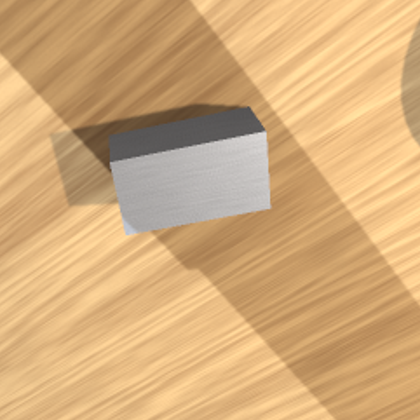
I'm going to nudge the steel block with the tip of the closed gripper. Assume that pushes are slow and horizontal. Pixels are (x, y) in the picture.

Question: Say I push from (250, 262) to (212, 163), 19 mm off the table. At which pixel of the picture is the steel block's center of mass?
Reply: (187, 170)

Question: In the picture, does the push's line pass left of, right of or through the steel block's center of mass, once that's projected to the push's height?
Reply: Right of it

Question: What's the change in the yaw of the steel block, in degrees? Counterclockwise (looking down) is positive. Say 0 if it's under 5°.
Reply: 26
